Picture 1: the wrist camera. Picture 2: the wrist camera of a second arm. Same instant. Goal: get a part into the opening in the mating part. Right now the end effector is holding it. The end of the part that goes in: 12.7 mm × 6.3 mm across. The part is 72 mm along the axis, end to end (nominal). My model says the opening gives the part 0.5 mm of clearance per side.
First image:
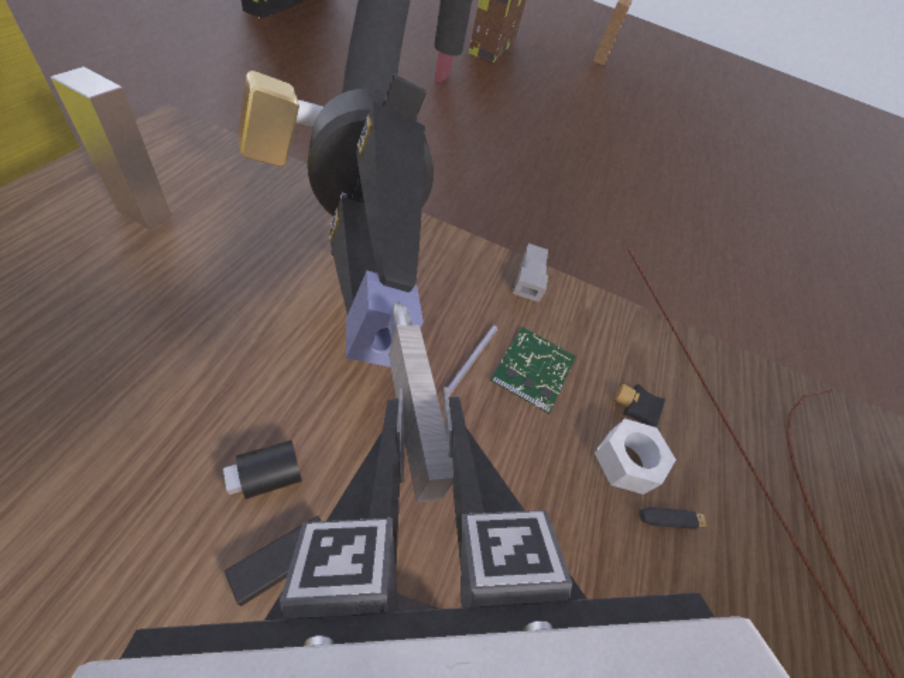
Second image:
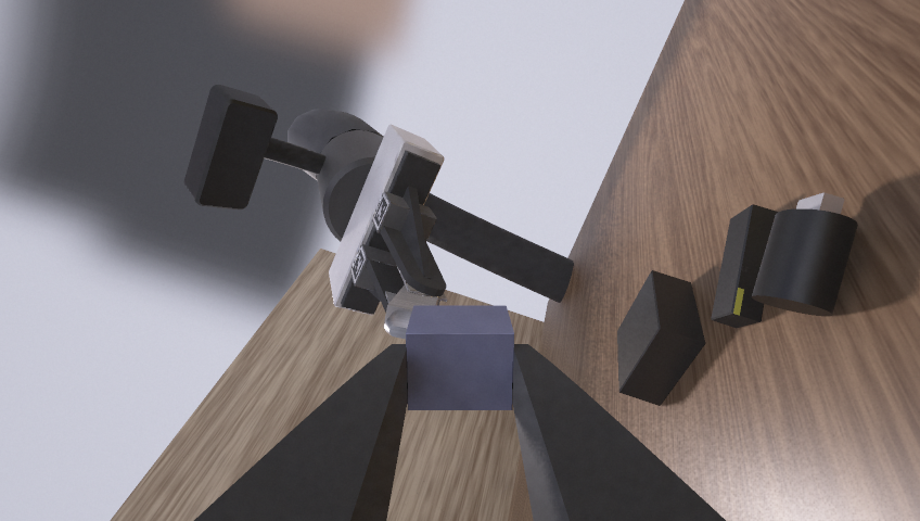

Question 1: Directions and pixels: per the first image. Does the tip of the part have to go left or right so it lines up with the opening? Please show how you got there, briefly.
Tip at (396, 308), opening at (383, 340)
Gap along the axis ≈ 1.1 mm
Pushed straight in, it lands at (396, 306)
Its miss has a component of 16.0 px right
Scale that way ≈ 2.56 px/mm
Offset = 16.0 / 2.56 = 6.2 mm
So: left
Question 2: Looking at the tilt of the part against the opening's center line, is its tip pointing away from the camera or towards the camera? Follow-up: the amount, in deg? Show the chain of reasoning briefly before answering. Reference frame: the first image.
If it were straight, the part would be seen about 42° from end-on
It's seen about 46° from end-on
Its rear end leans 46 - 42 = 4° away from the camera, so its tip points towards the camera
So: towards, 4 degrees
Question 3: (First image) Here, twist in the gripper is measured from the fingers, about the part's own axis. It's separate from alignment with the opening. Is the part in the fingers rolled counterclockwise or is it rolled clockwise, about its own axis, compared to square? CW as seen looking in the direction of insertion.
clockwise
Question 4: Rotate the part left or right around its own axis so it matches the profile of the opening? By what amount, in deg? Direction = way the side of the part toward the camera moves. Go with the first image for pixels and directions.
right, 11 degrees
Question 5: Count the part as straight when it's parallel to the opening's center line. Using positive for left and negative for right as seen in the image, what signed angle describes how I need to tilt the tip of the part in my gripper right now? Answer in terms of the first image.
-4°
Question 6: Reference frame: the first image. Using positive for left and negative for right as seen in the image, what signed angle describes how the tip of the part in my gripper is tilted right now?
4°
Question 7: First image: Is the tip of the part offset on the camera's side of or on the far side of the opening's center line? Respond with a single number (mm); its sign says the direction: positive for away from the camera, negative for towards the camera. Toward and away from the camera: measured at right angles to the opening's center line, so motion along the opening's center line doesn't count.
-18.0
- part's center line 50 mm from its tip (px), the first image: (421, 423)
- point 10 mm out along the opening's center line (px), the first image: (385, 359)
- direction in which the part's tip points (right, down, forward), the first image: [-0.23, -0.77, 0.59]
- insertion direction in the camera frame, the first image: [-0.16, -0.74, 0.66]
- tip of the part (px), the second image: (400, 332)
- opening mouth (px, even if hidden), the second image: (460, 339)
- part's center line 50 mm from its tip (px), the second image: (418, 300)
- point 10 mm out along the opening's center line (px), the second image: (460, 328)
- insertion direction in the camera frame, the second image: [0.00, 0.22, -0.97]
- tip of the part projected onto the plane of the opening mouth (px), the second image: (400, 333)
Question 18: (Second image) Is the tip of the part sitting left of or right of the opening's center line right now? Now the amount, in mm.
left, 19.0 mm
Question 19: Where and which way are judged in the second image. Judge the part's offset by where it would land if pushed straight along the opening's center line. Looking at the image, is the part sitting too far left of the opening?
Yes
